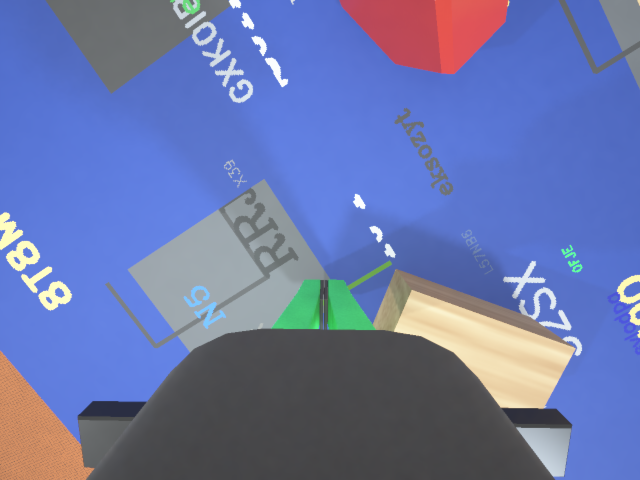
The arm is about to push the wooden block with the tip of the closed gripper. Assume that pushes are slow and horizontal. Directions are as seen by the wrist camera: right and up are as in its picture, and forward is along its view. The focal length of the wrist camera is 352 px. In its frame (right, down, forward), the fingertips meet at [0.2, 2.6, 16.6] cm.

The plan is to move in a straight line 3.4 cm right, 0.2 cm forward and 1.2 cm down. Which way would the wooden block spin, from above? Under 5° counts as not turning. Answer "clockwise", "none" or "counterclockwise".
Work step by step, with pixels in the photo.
The push goes from [323, 294] to [394, 319].
In the photo, it goes mostly right.
The center of mass is at [458, 346]. Projected to the push's height, it's at [453, 340].
The push's line passes through the center of mass.
Pushing right, through the center of mass, slides it with almost no turn.
Answer: none

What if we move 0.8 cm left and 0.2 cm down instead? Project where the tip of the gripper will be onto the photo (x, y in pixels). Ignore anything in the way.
[307, 297]

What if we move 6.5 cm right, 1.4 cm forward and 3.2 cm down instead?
[450, 353]

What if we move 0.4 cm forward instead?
[323, 292]

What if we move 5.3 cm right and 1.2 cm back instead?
[445, 298]
